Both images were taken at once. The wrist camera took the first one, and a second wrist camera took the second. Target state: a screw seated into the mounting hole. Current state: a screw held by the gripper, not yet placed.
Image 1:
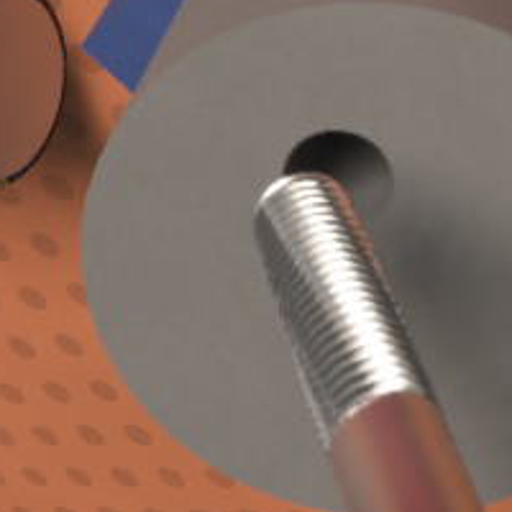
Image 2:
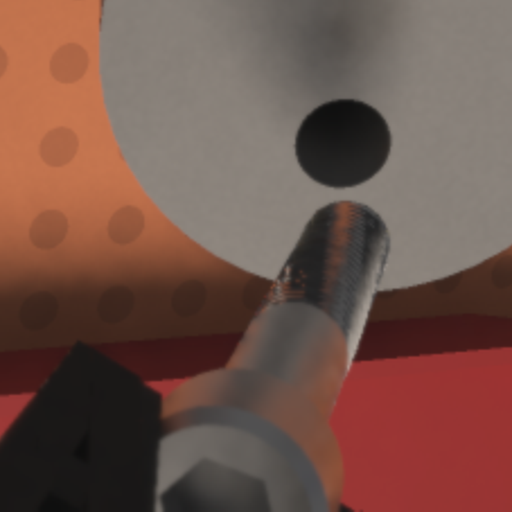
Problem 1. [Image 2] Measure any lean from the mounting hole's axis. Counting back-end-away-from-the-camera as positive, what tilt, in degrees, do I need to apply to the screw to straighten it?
16 degrees
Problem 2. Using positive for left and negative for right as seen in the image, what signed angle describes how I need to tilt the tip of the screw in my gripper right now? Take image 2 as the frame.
12°
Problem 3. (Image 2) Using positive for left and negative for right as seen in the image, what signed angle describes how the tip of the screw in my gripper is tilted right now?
-12°
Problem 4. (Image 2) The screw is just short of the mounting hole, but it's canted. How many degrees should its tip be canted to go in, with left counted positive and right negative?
+12°
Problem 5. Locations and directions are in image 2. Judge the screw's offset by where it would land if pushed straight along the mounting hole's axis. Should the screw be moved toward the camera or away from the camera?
toward the camera
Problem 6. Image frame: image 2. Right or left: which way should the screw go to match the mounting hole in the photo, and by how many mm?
Right, 2 mm
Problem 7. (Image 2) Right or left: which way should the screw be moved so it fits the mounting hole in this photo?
right
